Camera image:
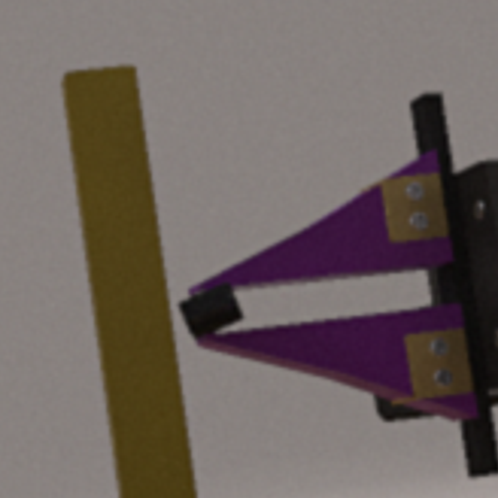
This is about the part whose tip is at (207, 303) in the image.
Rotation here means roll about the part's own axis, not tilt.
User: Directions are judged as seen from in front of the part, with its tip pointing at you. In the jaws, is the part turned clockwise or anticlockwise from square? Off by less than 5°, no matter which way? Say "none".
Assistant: Anticlockwise
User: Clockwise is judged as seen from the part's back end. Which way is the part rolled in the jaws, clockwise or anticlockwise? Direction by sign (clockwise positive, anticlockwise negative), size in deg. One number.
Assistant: 15.0
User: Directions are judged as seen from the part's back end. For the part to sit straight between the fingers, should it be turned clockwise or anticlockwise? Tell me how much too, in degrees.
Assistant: Anticlockwise, 15.0°
